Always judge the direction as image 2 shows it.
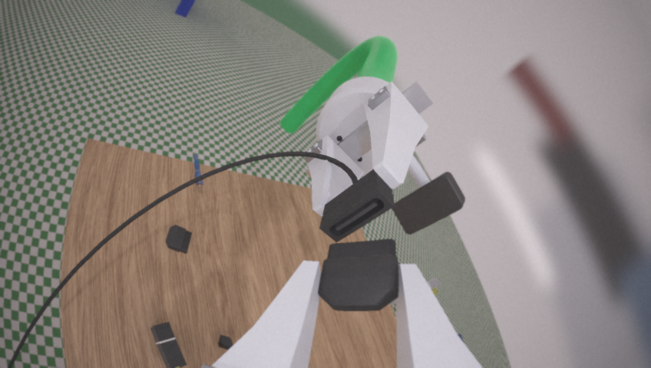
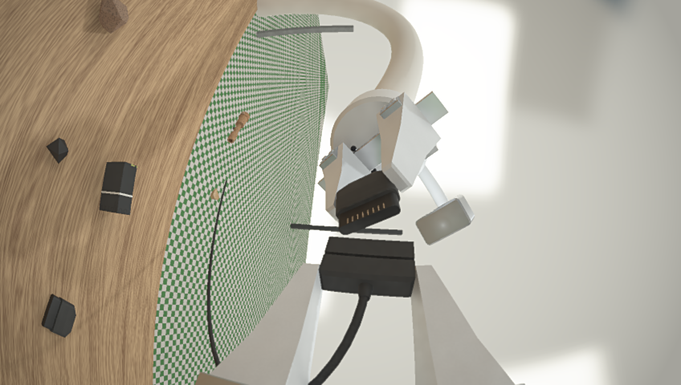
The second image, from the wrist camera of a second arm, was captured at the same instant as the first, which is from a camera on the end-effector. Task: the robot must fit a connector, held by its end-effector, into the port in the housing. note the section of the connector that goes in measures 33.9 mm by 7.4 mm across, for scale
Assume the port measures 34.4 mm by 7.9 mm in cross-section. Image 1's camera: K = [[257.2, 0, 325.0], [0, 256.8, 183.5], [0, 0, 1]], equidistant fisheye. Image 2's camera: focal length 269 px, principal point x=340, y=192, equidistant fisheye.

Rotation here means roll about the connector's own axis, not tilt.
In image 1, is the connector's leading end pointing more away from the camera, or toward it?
away
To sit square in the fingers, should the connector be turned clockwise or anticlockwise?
anticlockwise
